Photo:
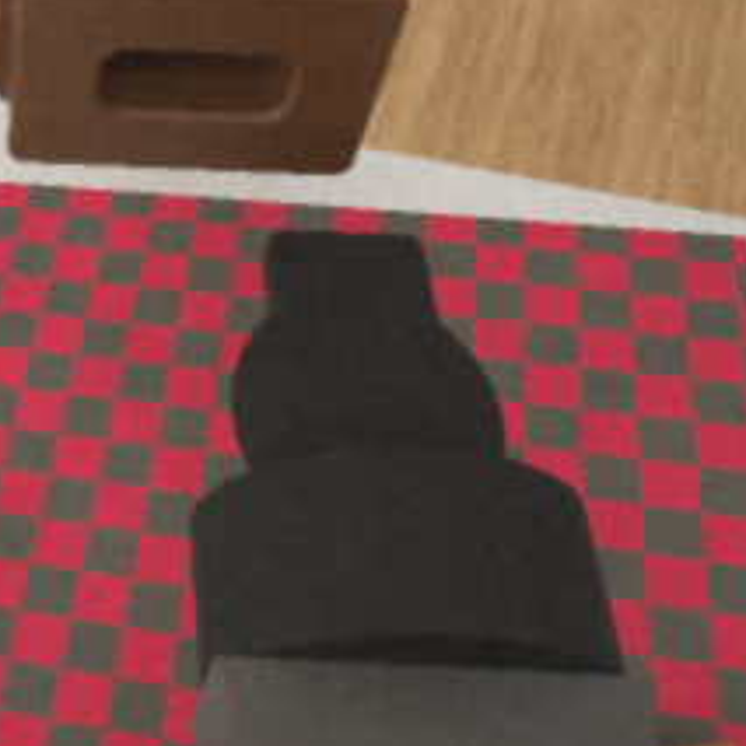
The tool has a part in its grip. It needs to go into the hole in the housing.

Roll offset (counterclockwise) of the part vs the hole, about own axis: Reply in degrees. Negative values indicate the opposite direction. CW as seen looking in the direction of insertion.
+1

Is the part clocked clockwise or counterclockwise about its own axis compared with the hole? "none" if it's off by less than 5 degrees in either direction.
none

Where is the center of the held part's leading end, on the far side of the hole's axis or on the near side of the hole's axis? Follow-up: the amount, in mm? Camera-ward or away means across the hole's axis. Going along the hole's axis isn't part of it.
Far side, 20 mm

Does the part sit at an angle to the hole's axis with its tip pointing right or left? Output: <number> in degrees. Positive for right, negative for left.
0

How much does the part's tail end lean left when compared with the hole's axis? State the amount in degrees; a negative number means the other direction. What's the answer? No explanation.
0

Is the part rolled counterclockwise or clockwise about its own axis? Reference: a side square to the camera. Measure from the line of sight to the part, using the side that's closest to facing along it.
Clockwise
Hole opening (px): (195, 87)
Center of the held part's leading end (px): (340, 249)
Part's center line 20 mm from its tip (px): (371, 451)
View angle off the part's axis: 53 degrees
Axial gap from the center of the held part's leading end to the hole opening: 3 mm
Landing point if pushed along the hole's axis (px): (336, 223)
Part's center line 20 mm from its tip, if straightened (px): (371, 451)
